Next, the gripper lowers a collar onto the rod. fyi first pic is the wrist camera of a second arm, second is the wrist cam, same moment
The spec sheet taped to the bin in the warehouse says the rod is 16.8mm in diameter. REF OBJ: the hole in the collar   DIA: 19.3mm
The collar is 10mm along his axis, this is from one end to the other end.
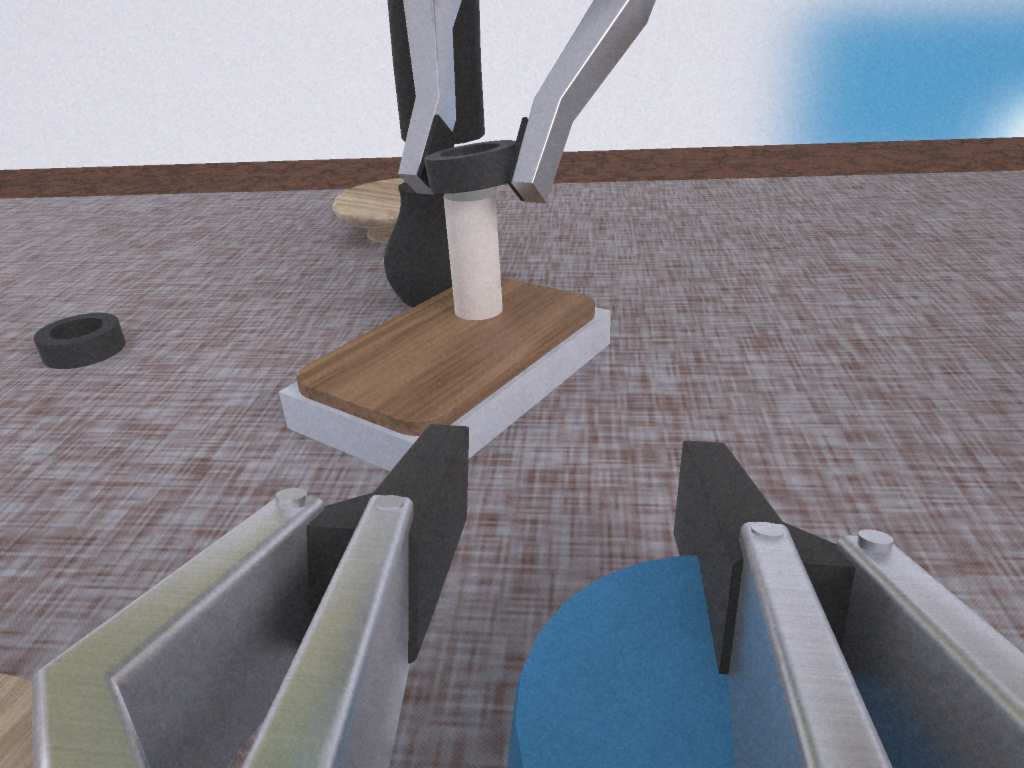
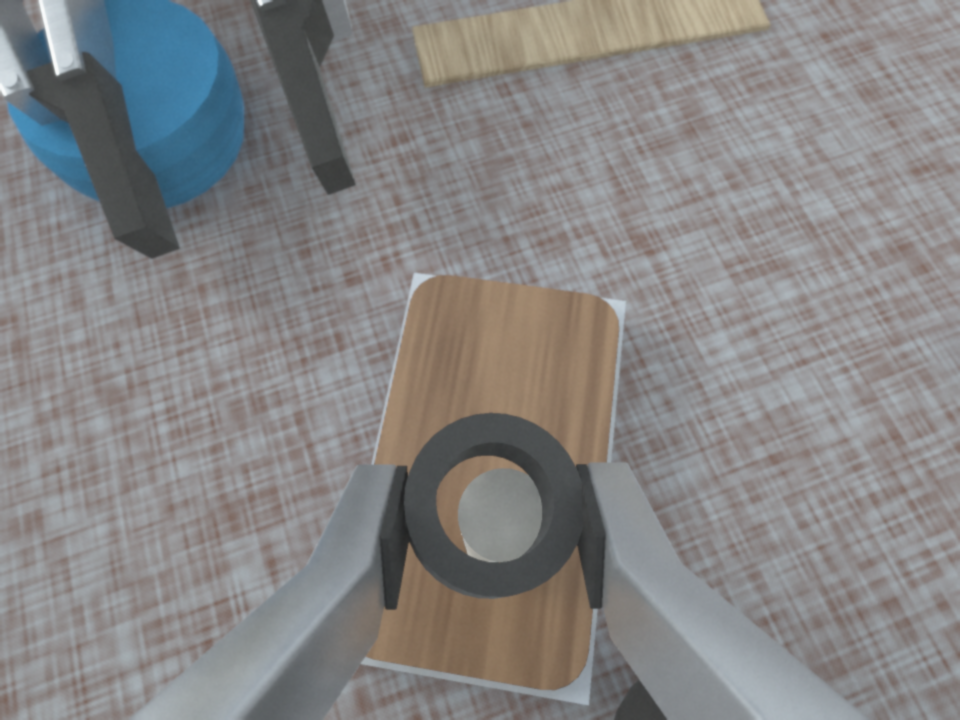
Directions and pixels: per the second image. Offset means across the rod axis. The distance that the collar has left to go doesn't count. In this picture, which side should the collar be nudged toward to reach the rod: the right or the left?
It should be nudged toward the right.
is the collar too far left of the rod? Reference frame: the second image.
yes
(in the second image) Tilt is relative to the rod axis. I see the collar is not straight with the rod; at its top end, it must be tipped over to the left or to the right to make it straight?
It must be tipped to the left.
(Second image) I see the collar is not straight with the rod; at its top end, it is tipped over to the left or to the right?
It is tipped to the right.
